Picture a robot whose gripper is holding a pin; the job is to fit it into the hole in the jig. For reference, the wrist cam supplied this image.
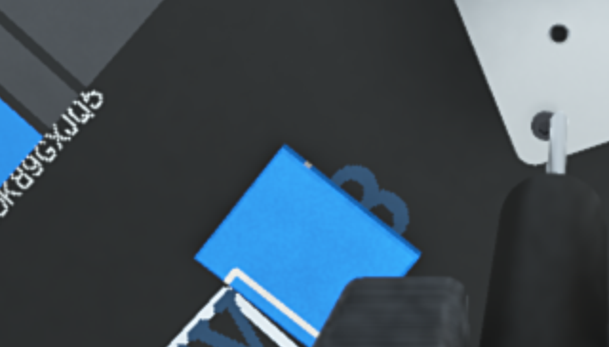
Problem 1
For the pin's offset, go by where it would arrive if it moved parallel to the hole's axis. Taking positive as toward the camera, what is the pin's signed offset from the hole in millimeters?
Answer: -1.0 mm
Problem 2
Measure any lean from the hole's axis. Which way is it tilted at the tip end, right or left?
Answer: right
